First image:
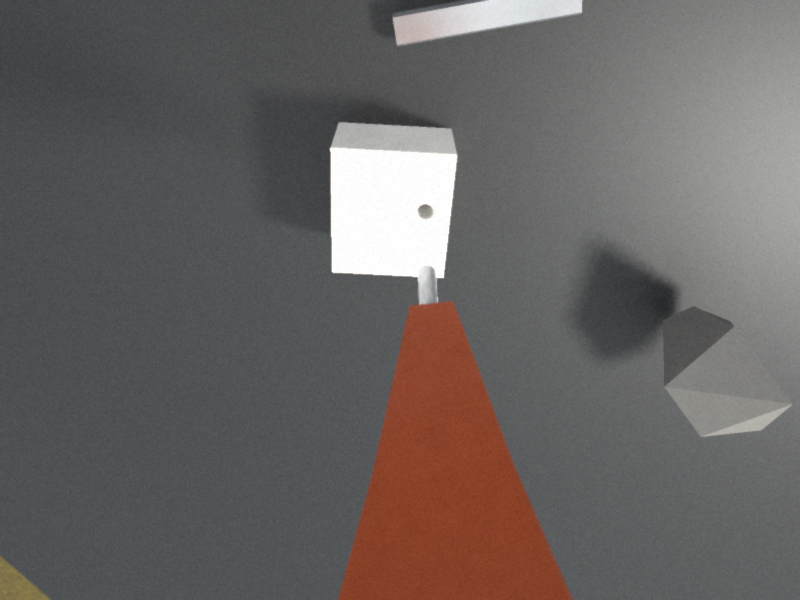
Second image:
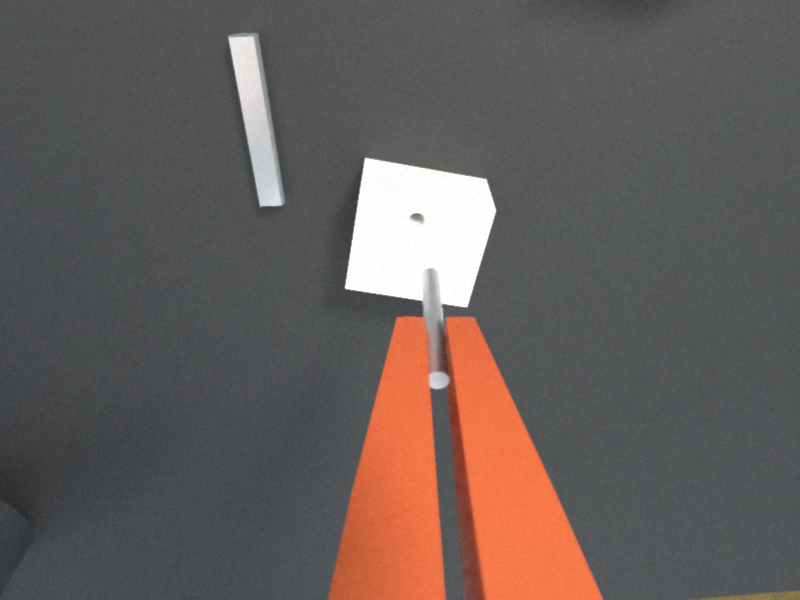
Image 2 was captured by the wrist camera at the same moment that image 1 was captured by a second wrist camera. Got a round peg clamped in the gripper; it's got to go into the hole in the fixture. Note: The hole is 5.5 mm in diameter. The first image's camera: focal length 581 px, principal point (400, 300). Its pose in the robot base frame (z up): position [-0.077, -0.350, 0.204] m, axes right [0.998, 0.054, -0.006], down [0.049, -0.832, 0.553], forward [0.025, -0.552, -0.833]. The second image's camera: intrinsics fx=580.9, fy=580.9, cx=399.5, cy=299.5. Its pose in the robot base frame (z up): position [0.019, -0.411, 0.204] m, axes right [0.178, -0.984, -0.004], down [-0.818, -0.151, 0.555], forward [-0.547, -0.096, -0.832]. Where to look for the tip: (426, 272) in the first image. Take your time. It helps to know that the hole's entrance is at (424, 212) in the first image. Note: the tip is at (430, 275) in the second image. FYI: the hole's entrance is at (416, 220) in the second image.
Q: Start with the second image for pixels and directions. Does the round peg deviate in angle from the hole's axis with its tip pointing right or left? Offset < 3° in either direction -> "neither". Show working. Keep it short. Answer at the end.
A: Tip at (430, 275)
30 mm back along its center line: (434, 339)
If it were straight, that would be at (434, 338)
The difference has a component of 0.1 px left
At about 4.09 px/mm, that's 0.1 / 4.09 = 0.0 mm
Its rear end leans asin(0.0 / 30) = 0° that way
Final answer: neither
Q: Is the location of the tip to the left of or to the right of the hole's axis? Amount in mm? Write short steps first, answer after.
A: Tip at (430, 275), hole at (416, 220)
Gap along the axis ≈ 33.6 mm
Pushed straight in, it lands at (426, 223)
Its miss has a component of 9.5 px right
Scale that way ≈ 2.98 px/mm
Offset = 9.5 / 2.98 = 3.2 mm
Final answer: right, 3.2 mm
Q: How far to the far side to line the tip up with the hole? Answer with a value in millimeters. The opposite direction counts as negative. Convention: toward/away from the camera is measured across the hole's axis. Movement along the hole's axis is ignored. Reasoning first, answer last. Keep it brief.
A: The second image: tip at (430, 275), hole at (416, 220)
The first image: tip at (426, 272), hole at (424, 212)
Let g be the gap along the axis, d the offset away from the second image's camera, and s the offset to the right in the second image
s ≈ 3.2 mm
In the second image it looks 15.6 mm out along the axis: 0.44 g + 0.9 d - 0.02 s = 15.6
In the first image it looks -0.7 mm across the axis (right is positive): -0.99 d + 0.11 s = -0.7
Solving: g = 33.4 mm, d = 1.1 mm
Final answer: -1.1
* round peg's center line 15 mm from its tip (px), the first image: (428, 301)
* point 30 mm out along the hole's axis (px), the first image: (428, 256)
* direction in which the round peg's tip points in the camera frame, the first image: [0.01, -0.55, 0.83]
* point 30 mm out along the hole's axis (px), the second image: (418, 266)
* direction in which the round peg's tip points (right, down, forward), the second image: [0.00, -0.56, 0.83]
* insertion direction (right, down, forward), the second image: [0.00, -0.56, 0.83]
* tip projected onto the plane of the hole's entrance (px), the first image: (423, 221)
